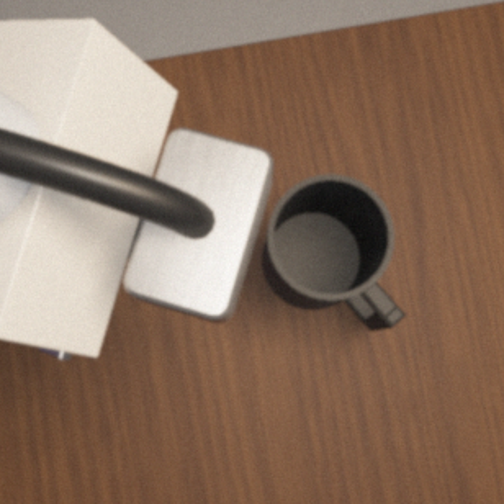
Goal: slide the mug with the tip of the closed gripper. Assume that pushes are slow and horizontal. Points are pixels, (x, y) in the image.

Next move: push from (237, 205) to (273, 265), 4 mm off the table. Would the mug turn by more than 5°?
Yes.
